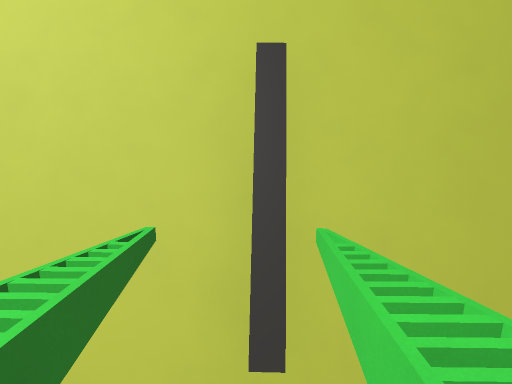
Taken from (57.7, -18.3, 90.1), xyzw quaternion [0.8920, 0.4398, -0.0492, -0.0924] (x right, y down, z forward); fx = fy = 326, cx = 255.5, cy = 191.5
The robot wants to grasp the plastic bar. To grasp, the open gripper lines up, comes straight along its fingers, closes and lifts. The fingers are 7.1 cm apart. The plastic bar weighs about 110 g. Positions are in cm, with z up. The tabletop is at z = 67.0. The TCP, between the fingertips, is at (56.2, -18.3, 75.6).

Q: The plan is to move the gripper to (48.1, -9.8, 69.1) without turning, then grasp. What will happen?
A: It's held firmly, and lifts cleanly.
